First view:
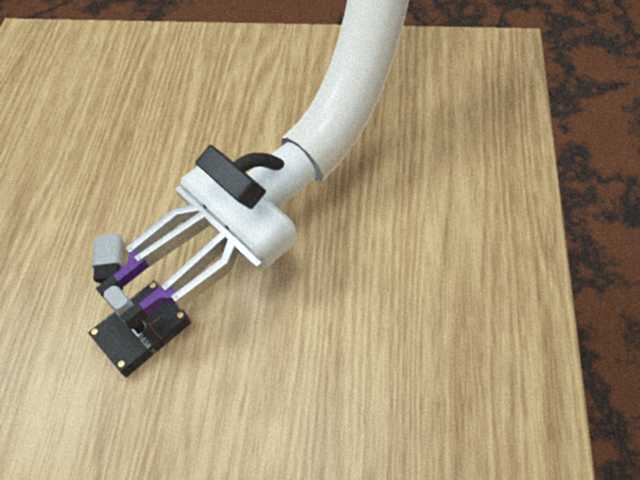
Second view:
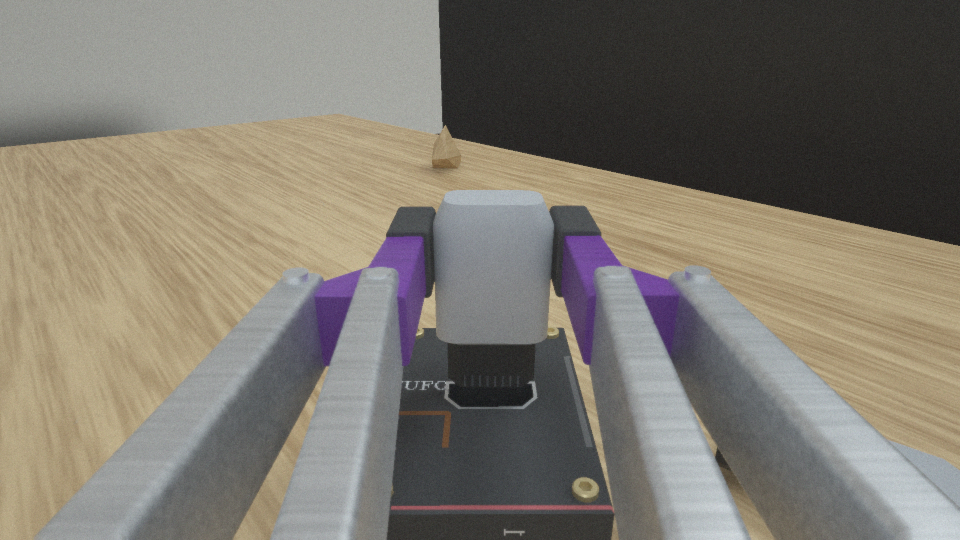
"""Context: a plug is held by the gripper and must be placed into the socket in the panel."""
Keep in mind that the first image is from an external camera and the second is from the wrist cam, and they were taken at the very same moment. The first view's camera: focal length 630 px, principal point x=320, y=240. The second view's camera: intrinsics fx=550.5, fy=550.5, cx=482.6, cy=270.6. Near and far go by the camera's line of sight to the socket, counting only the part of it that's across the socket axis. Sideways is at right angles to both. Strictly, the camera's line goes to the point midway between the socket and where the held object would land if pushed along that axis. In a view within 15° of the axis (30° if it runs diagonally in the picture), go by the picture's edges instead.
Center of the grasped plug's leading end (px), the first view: x=133, y=320
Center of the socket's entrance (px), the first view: x=135, y=323
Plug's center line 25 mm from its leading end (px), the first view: x=125, y=309
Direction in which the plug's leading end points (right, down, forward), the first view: [0.06, 0.52, 0.85]
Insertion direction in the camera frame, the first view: [0.06, 0.51, 0.86]
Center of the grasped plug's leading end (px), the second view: x=491, y=376
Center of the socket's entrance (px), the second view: x=490, y=394
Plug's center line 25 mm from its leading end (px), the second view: x=492, y=296
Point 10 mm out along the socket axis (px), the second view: x=490, y=365
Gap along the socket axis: 6.1 mm
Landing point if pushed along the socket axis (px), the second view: x=490, y=394
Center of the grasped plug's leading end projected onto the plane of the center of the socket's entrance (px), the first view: x=135, y=323

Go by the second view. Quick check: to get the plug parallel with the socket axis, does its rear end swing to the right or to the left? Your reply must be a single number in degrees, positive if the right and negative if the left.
-1

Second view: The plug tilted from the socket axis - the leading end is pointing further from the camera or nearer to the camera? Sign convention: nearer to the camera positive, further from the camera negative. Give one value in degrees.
0

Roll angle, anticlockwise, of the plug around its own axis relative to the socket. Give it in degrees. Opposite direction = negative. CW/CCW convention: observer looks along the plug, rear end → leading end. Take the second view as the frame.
0

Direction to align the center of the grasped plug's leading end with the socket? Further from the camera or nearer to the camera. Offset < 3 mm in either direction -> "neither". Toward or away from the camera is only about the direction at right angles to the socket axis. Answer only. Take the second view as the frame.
neither
